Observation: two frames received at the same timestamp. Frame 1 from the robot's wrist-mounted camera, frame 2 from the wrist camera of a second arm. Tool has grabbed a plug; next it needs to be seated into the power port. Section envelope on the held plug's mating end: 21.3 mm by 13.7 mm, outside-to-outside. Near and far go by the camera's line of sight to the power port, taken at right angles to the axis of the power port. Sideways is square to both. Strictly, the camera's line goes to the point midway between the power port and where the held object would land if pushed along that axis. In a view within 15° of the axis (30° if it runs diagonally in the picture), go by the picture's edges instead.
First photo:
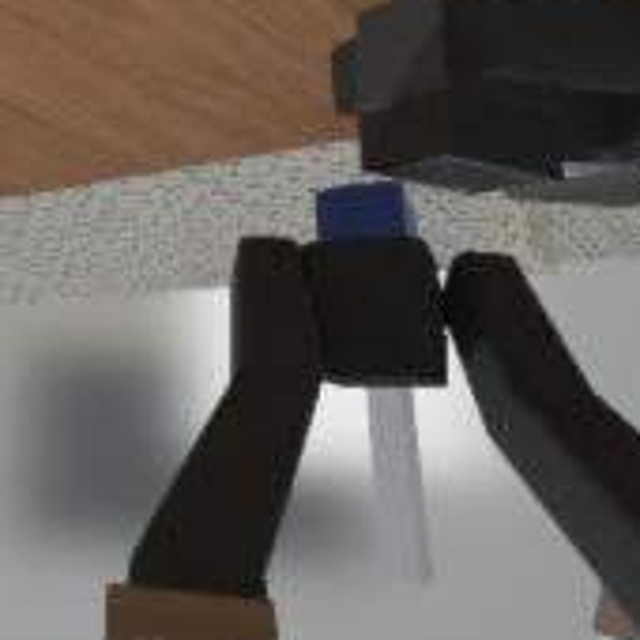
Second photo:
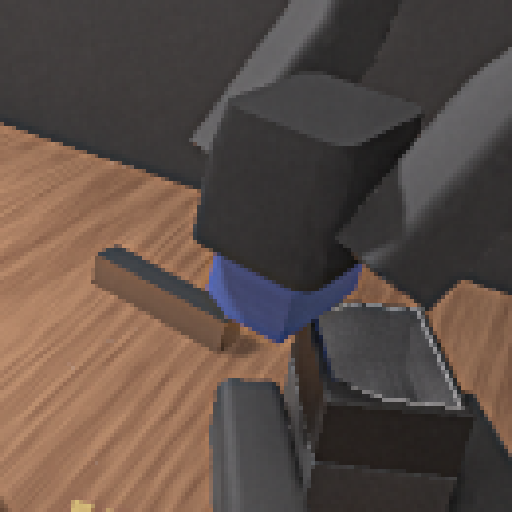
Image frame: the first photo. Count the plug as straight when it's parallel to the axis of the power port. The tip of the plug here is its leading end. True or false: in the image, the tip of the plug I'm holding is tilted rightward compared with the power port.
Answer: False
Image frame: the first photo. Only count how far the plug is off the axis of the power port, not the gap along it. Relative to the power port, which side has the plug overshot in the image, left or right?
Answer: Left
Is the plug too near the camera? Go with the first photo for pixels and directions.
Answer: No
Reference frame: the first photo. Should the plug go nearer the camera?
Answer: Yes
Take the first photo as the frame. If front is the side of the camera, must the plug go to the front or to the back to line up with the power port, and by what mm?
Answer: To the front, 3.8 mm.
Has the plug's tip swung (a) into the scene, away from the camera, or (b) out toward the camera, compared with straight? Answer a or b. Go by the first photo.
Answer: a
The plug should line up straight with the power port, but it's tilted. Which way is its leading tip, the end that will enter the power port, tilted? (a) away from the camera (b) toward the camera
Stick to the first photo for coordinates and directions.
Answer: a
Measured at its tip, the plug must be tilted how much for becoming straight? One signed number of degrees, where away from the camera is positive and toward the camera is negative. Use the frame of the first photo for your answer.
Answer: -2°
